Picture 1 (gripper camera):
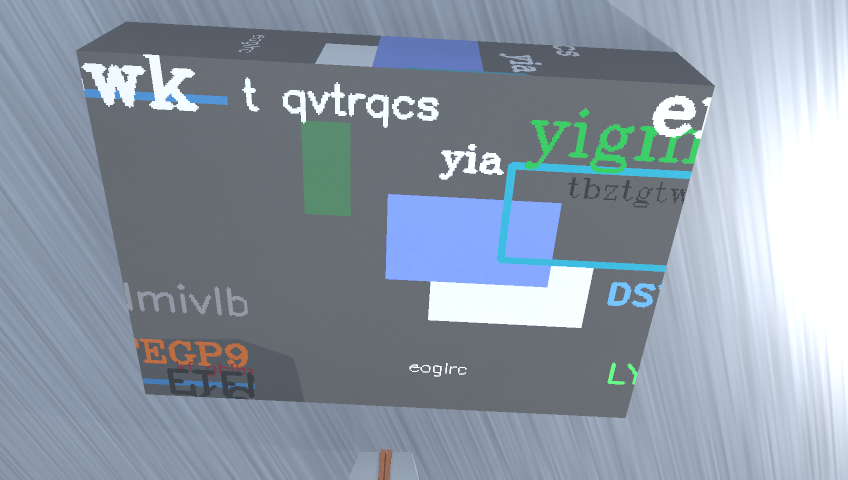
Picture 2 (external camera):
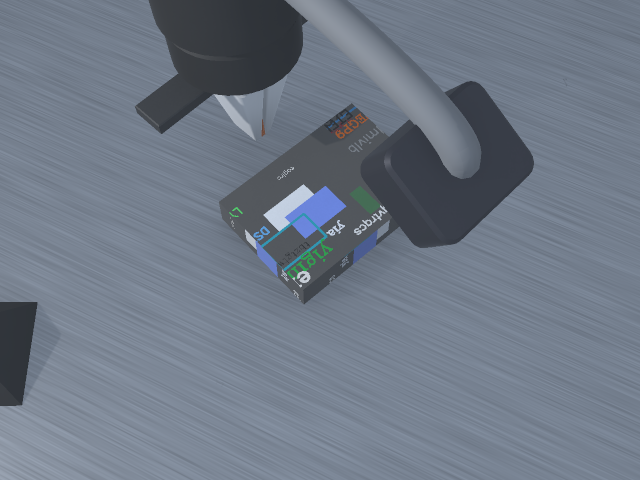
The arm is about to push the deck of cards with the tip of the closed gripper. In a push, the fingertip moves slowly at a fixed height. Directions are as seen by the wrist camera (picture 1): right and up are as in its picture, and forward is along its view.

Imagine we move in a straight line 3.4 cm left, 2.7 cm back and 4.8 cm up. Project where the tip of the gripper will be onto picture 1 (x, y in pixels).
(174, 241)

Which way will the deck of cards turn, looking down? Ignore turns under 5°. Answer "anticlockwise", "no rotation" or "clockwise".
clockwise

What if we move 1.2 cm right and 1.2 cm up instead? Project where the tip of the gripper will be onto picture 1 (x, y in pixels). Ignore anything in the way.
(447, 418)

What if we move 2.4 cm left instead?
(271, 475)

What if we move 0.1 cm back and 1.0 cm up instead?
(387, 428)
